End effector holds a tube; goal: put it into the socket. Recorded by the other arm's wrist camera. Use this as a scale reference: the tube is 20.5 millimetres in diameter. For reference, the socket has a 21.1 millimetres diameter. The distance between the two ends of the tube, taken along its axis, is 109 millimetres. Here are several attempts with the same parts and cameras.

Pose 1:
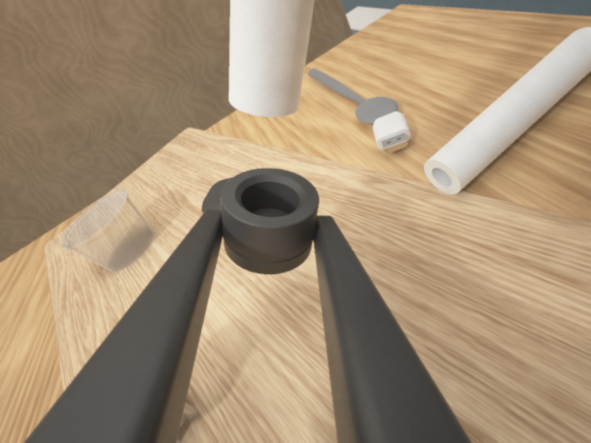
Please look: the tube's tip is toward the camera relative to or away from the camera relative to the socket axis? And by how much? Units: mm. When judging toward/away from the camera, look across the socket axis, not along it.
Away, 1 mm
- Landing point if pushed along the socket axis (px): (261, 192)
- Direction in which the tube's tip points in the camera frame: [-0.12, 0.76, 0.63]
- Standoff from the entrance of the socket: 33 mm

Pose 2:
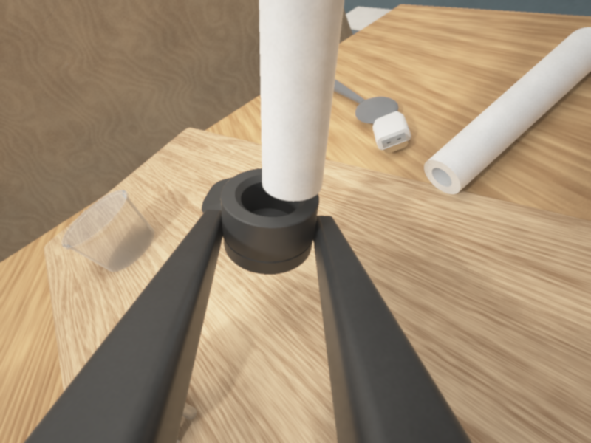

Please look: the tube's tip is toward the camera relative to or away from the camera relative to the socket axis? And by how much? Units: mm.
Toward, 1 mm
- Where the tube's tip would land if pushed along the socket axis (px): (291, 197)
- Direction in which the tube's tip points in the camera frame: [-0.04, 0.76, 0.65]
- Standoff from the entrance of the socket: 6 mm

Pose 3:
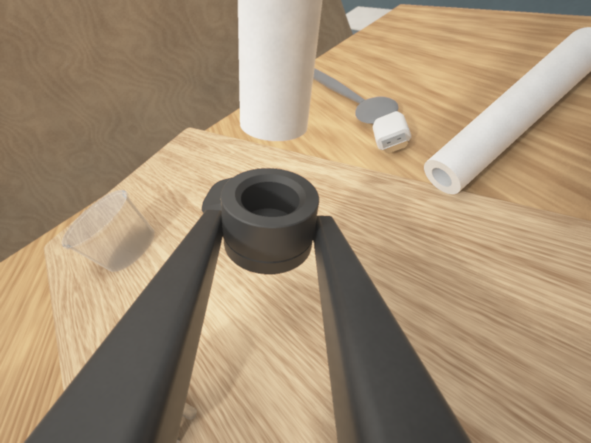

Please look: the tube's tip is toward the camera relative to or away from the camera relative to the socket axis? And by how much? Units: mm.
0 mm
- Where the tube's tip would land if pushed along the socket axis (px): (270, 194)
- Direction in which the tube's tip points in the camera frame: [-0.08, 0.75, 0.65]
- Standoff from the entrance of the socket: 26 mm

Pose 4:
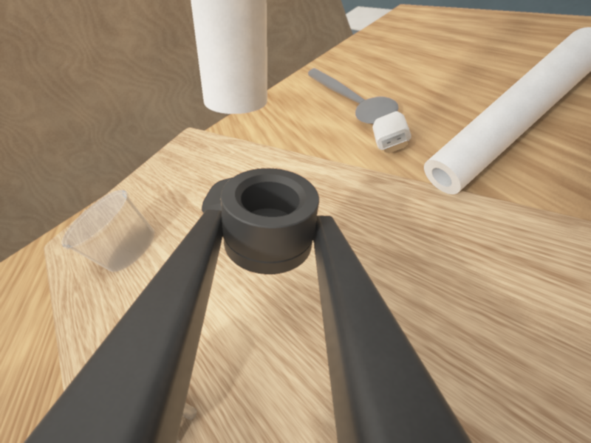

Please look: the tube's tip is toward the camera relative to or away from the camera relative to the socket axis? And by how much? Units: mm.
Away, 13 mm
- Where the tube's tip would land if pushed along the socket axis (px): (237, 172)
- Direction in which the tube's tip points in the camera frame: [-0.03, 0.76, 0.65]
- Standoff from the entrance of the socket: 28 mm

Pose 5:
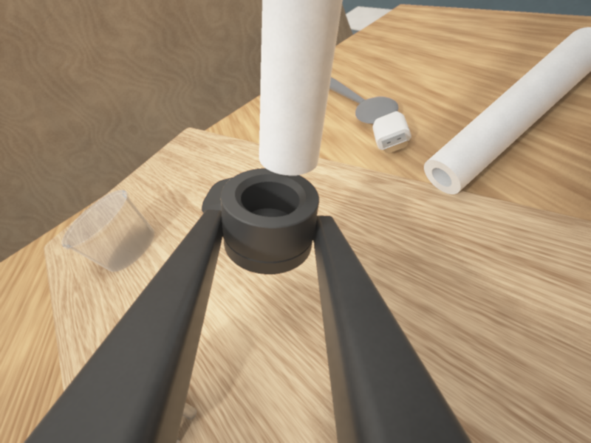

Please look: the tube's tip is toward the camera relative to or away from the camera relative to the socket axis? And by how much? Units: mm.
Away, 6 mm
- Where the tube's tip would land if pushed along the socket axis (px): (286, 185)
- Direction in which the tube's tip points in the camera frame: [-0.08, 0.75, 0.65]
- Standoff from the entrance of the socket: 11 mm

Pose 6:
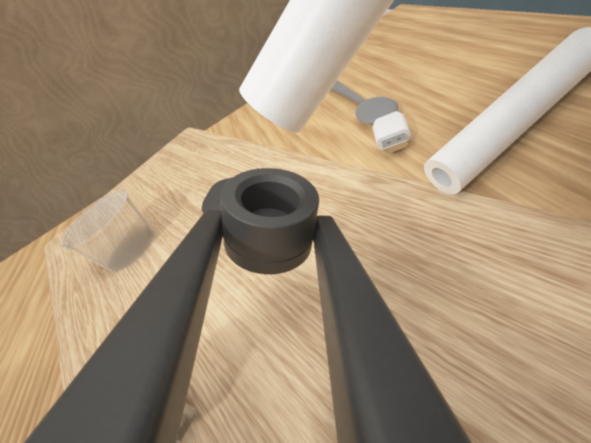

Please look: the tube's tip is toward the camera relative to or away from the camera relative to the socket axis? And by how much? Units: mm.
Toward, 5 mm
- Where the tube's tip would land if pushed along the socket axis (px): (267, 202)
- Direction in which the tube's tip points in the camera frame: [-0.56, 0.69, 0.45]
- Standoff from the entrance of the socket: 33 mm

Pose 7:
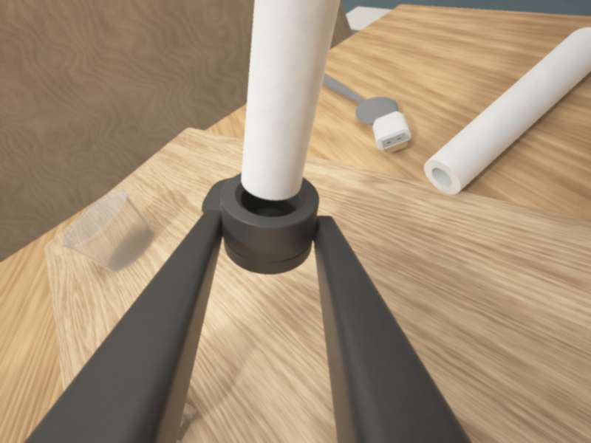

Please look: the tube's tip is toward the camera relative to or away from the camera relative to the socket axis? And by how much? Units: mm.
0 mm
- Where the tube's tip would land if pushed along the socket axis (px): (270, 193)
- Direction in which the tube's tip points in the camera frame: [-0.15, 0.75, 0.65]
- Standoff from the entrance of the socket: 5 mm

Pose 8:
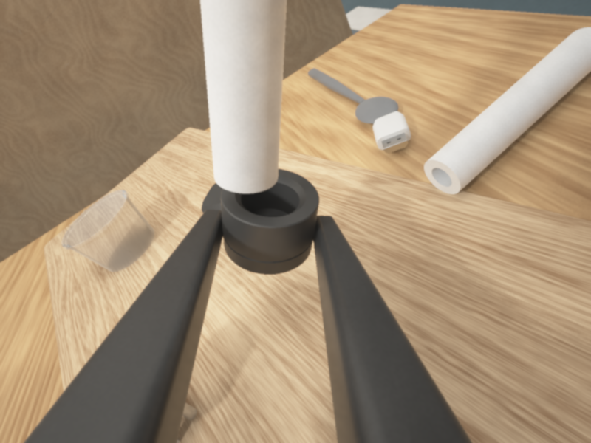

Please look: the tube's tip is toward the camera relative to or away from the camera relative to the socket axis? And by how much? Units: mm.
Toward, 4 mm
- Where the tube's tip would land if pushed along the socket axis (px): (246, 200)
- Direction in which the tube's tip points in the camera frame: [-0.06, 0.79, 0.61]
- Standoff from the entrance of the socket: 10 mm
